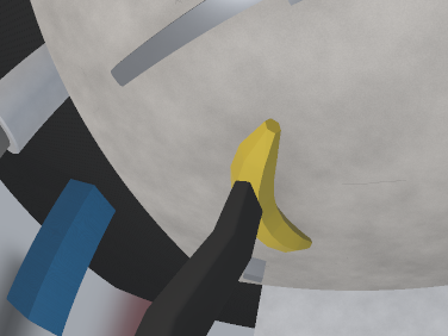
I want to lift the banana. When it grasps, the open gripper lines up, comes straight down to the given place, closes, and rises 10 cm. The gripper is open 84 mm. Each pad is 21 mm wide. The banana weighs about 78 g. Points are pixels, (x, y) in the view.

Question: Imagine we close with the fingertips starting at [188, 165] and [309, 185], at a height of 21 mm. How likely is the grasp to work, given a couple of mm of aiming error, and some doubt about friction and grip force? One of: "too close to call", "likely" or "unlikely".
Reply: too close to call
